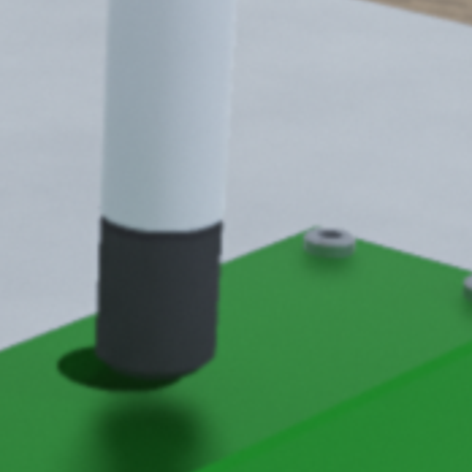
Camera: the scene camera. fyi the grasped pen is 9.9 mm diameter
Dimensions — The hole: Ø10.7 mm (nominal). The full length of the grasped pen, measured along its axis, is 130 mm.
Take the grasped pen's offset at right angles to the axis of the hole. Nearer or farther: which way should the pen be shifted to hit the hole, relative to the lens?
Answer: Farther
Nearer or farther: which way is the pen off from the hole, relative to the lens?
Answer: Nearer
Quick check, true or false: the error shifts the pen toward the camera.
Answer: True
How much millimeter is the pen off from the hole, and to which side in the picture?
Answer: 3 mm to the right
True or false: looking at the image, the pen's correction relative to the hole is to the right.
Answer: False
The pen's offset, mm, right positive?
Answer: 3 mm
